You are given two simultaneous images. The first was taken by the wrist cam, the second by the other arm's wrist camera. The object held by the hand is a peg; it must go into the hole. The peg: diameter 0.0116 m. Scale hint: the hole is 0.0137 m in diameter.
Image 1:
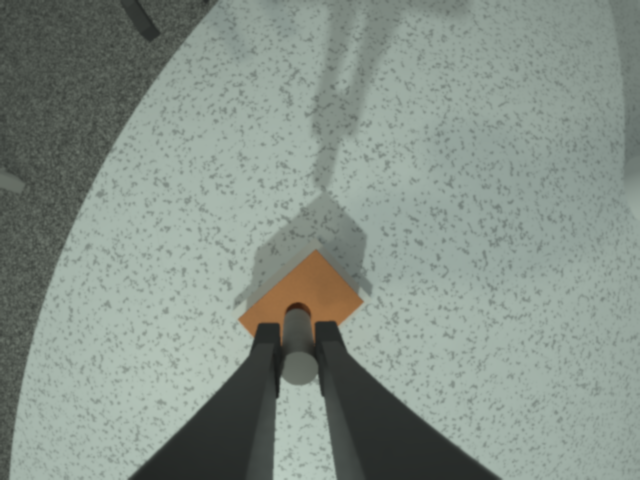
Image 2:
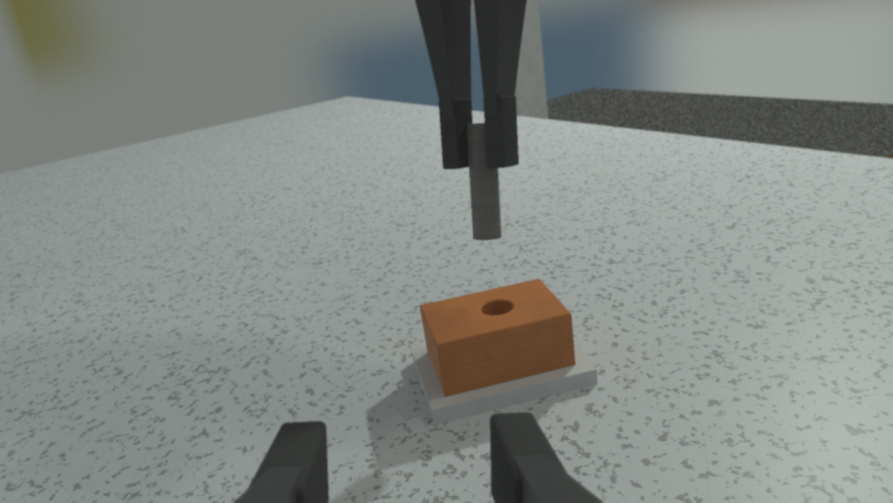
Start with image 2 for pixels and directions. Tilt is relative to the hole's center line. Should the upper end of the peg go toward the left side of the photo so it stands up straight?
Yes
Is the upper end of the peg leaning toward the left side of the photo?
No
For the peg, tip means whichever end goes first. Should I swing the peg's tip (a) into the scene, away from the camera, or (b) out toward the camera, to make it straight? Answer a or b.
a
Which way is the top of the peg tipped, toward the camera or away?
away
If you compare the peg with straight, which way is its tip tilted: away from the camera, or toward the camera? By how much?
Toward the camera, 11 degrees
